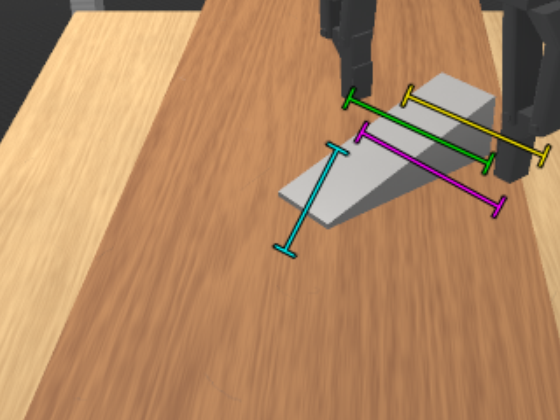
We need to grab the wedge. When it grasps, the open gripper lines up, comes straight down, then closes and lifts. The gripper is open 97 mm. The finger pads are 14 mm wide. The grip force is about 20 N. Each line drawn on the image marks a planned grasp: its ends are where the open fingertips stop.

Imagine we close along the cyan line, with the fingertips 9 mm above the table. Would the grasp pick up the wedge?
No
